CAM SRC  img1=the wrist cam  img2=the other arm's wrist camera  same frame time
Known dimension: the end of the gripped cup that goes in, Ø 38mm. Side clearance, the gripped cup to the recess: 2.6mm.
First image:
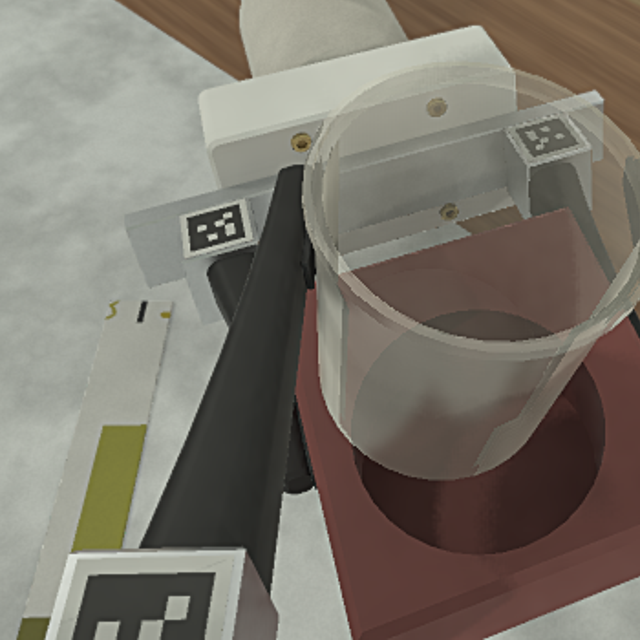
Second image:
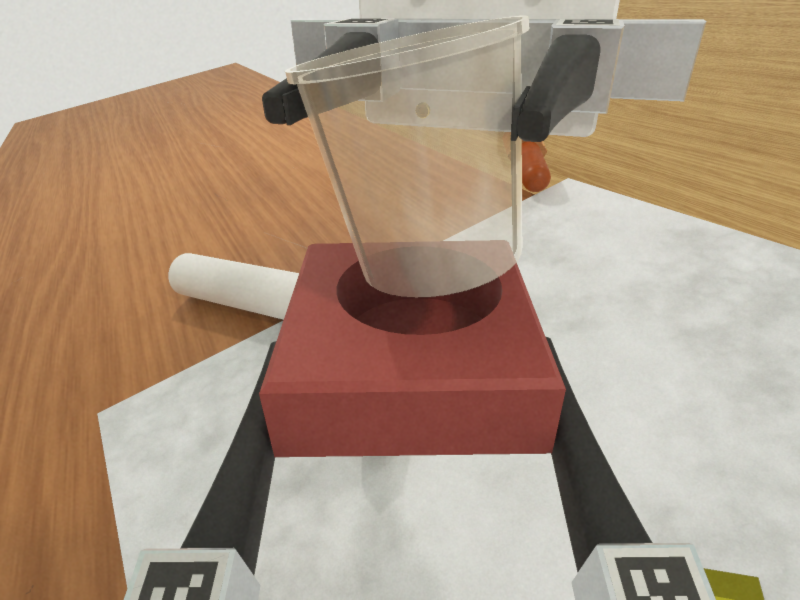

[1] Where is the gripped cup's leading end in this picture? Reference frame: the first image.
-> (435, 364)
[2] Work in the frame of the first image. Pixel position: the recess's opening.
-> (478, 420)
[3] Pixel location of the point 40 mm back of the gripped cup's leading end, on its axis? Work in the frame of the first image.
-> (479, 216)
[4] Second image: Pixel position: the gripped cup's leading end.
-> (440, 255)
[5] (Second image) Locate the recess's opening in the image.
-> (418, 284)
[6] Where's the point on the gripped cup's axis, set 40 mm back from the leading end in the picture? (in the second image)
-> (409, 77)
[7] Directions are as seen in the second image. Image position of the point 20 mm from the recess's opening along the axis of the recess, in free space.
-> (418, 214)
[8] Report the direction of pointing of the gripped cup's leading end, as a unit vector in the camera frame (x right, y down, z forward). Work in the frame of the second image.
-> [0.20, 0.85, 0.49]
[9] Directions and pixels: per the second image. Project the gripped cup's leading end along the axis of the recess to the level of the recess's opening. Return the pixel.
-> (439, 296)
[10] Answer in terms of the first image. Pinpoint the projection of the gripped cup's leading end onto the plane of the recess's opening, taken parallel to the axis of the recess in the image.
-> (438, 398)
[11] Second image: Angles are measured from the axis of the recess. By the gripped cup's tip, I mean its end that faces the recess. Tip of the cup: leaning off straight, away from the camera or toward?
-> Toward
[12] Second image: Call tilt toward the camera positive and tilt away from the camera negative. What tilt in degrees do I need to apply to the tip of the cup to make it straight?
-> -3°
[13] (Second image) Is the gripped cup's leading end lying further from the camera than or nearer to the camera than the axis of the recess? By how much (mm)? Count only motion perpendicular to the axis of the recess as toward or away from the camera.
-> nearer, 6 mm
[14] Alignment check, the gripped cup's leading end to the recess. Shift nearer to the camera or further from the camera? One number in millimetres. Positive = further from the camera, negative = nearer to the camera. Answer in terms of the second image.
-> 6
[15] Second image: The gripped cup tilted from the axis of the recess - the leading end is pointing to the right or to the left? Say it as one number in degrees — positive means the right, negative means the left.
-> 10
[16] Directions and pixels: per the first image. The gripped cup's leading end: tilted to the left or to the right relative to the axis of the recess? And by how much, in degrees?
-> left, 11°
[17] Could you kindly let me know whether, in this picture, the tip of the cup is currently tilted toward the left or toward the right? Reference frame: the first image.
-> The tip is tilted toward the left.
